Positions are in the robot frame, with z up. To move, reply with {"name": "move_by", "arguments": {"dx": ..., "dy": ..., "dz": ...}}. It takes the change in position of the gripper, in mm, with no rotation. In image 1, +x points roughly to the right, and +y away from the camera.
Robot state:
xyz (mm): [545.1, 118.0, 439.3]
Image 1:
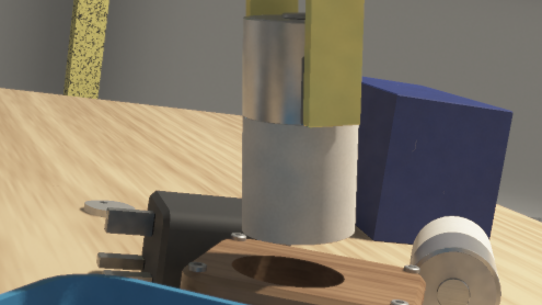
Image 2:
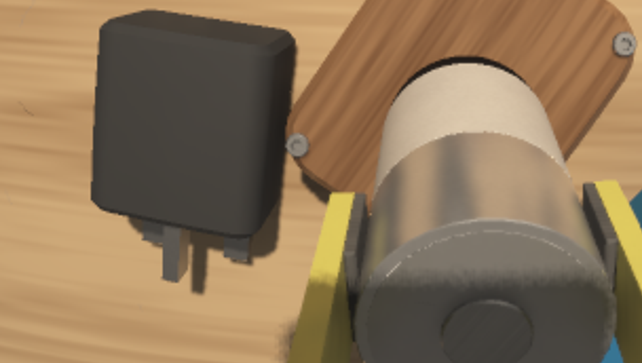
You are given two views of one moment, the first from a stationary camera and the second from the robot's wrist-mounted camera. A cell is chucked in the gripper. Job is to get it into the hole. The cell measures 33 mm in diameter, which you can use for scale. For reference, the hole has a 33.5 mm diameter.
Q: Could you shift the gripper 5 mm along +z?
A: {"name": "move_by", "arguments": {"dx": 0.0, "dy": 0.0, "dz": 5.0}}
